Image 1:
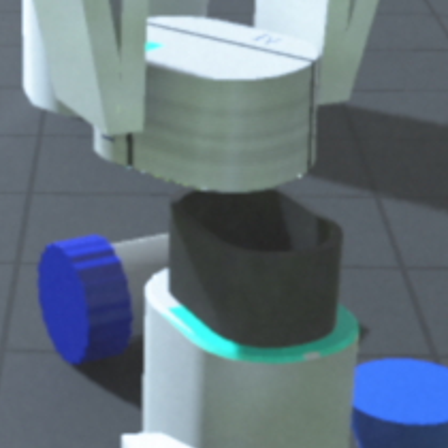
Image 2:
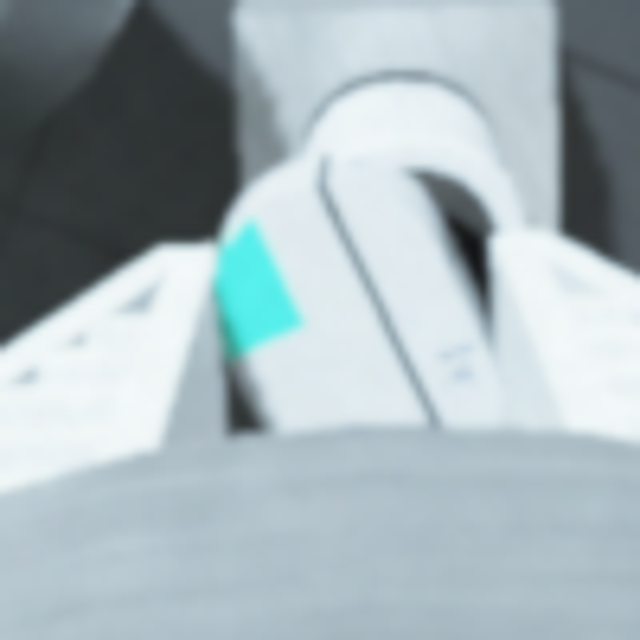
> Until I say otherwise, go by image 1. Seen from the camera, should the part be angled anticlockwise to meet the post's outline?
No
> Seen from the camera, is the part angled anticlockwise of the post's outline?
Yes
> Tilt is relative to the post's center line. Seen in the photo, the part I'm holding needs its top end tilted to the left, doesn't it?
No
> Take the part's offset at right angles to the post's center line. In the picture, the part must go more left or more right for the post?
More right
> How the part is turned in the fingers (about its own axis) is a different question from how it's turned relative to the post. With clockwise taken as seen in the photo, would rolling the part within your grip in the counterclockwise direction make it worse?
Yes
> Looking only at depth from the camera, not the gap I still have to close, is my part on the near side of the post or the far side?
It's on the far side.
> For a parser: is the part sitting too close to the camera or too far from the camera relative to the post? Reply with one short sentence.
It is too far from the camera.
